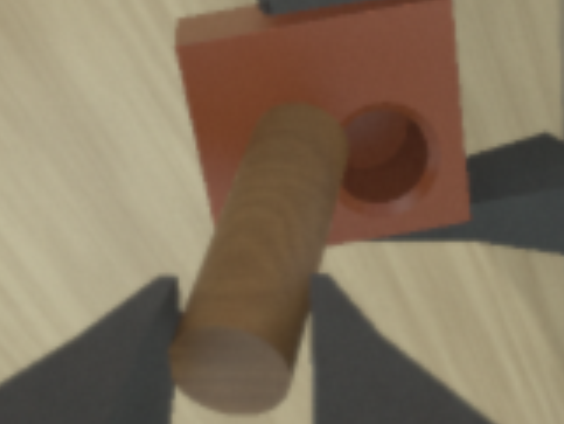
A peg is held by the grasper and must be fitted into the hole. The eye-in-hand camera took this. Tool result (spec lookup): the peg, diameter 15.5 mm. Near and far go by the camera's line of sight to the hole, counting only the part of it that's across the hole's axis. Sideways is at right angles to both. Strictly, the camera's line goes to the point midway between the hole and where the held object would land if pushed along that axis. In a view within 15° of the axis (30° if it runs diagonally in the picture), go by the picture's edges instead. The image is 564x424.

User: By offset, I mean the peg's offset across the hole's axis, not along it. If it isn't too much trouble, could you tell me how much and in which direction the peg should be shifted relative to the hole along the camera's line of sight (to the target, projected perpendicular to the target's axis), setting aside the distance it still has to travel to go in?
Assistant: 9.3 mm away from the camera
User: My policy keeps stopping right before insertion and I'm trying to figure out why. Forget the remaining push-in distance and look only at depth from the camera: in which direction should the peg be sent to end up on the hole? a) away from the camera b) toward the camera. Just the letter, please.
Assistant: a
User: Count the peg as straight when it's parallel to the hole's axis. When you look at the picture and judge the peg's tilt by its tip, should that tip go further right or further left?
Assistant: The tip should go further left.
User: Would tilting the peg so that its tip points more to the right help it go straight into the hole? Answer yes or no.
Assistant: no
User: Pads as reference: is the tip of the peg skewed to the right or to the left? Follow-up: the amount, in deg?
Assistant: Right, 10 degrees
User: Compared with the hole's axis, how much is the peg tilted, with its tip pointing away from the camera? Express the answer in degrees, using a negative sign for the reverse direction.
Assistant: -9
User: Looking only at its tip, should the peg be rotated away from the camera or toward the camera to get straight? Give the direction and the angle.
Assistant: Away from the camera, 9°
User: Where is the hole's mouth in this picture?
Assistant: (382, 161)
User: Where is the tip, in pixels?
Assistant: (299, 146)
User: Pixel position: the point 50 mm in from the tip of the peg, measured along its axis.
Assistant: (228, 371)
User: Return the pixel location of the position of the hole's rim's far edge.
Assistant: (398, 203)
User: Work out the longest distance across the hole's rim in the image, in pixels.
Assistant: 99 px
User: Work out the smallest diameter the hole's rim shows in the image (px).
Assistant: 91 px
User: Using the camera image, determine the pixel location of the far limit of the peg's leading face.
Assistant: (319, 185)
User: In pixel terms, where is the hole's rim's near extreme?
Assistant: (365, 117)
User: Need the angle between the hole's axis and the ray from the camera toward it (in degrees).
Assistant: 21 degrees
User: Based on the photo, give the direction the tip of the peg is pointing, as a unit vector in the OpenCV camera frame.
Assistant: [0.17, -0.69, 0.71]
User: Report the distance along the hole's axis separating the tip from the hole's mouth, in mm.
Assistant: 4.4 mm
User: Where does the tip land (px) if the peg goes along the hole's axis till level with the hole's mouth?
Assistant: (297, 137)
